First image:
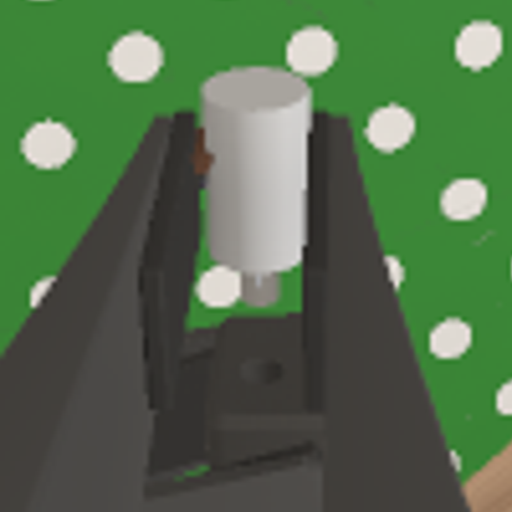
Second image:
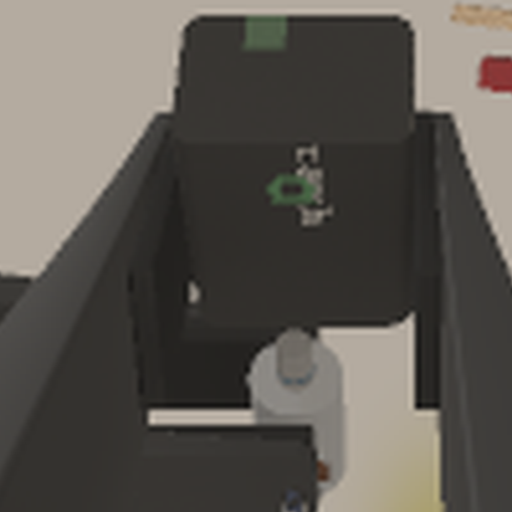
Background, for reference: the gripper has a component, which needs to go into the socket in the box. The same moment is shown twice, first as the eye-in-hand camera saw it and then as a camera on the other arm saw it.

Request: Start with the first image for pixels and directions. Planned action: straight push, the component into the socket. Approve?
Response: Yes. It's lined up and straight, so guide it straight in.
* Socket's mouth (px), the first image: (262, 370)
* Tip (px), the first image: (260, 296)
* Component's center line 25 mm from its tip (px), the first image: (255, 109)
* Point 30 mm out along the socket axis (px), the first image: (256, 156)
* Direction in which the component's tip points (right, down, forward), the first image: [0.01, 0.88, 0.48]
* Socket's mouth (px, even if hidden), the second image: (290, 288)
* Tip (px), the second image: (293, 344)
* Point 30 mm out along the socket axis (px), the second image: (302, 428)
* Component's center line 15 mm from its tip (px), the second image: (299, 411)
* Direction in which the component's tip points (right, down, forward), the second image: [0.00, -0.66, -0.75]
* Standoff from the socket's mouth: 11.0 mm
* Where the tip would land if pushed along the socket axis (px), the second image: (288, 288)
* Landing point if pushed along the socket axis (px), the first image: (262, 371)
